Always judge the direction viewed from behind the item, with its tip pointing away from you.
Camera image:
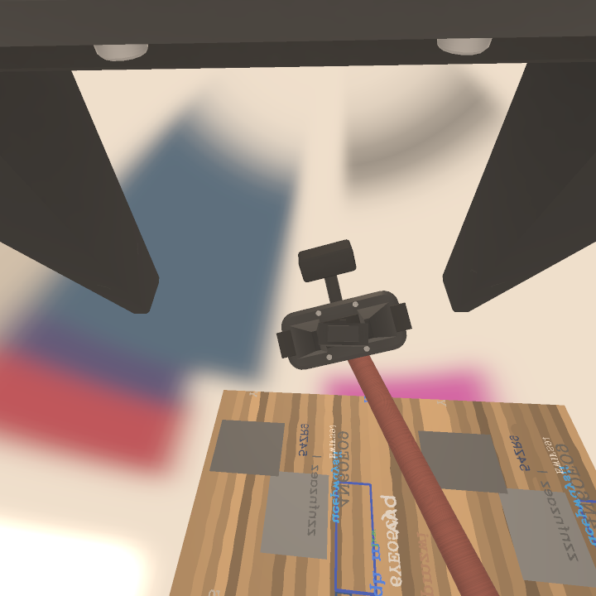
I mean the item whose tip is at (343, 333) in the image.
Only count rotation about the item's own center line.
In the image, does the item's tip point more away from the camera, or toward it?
Toward
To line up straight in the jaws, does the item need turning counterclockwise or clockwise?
Clockwise
